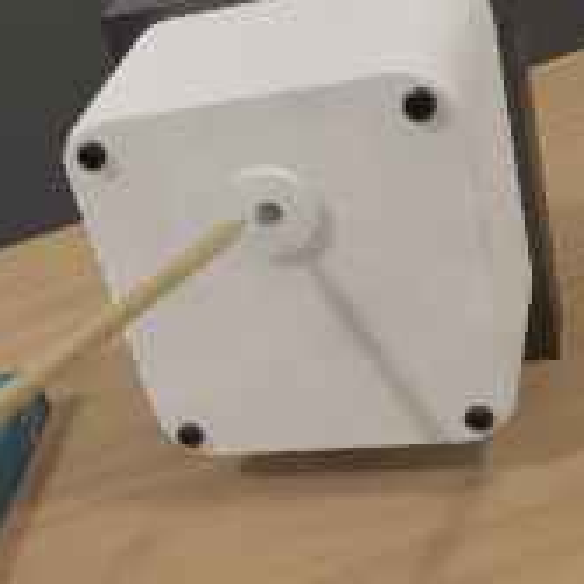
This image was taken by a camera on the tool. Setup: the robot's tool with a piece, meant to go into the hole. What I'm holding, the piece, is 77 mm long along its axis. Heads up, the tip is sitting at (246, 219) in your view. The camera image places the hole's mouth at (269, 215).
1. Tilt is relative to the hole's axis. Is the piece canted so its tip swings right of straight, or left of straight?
Right
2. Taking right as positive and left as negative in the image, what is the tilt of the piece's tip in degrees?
18.7°
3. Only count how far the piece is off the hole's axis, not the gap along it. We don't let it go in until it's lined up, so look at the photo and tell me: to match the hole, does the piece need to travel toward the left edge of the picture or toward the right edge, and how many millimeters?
Toward the right edge, 2.6 mm
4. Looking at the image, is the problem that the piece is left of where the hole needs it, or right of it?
It's left of it.
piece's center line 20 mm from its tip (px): (159, 285)
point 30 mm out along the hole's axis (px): (214, 341)
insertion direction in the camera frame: [0.28, -0.63, 0.72]
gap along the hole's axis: 3.3 mm
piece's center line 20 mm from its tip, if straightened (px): (208, 301)
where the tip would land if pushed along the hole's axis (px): (251, 207)
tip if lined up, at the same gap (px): (263, 227)
